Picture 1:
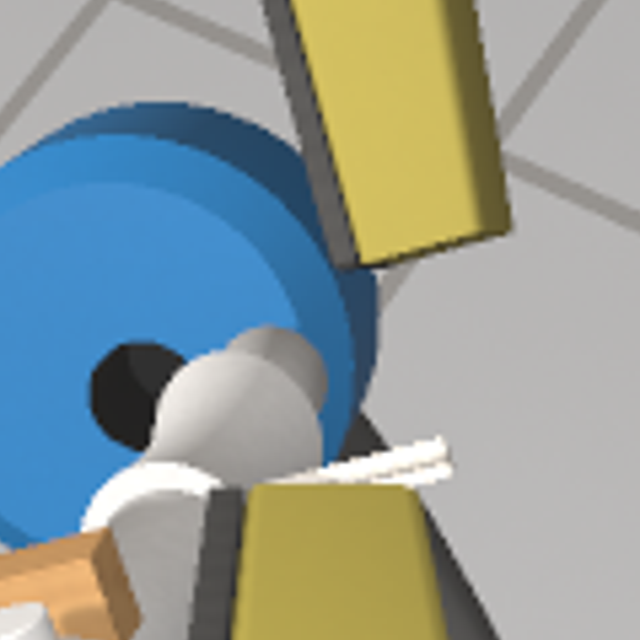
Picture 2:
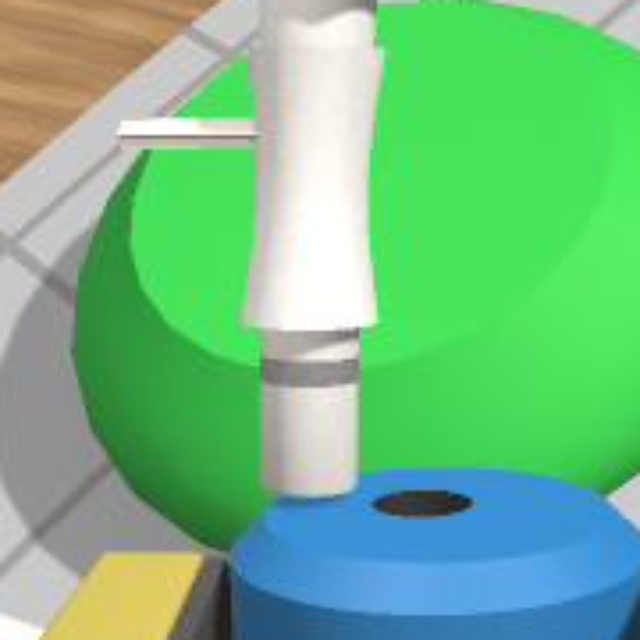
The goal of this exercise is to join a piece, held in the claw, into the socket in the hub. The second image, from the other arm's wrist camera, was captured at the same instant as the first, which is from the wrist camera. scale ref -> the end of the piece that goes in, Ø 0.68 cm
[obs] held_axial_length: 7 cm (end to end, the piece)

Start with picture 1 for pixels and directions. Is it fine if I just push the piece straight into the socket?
No. Tilt the piece's rear end 3.4 deg toward the top of the picture, pivoting on its tip. Shift the piece 8.0 mm to the left and 1.5 mm toward the bottom of the picture. Then guide it straight in.

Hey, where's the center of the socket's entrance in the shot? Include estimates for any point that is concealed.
[144, 396]

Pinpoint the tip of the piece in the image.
[272, 378]

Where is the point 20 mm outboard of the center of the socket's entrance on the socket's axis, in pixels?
[69, 490]

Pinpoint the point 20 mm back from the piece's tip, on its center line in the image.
[211, 492]

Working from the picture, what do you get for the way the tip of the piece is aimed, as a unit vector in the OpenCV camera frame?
[0.10, -0.37, 0.92]

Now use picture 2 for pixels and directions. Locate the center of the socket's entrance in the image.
[422, 503]

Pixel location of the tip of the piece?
[308, 487]

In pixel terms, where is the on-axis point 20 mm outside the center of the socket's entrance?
[419, 212]

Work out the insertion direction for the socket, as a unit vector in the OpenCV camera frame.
[-0.02, 0.94, 0.34]

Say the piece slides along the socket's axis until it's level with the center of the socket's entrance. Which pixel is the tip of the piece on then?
[308, 498]

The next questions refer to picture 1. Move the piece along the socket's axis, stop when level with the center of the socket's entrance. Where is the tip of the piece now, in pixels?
[274, 375]

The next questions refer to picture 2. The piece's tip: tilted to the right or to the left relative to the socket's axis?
left

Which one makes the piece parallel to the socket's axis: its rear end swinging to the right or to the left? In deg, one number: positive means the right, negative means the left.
-1.9

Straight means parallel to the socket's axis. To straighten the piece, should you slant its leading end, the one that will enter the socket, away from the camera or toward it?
away

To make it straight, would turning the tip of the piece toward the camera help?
No
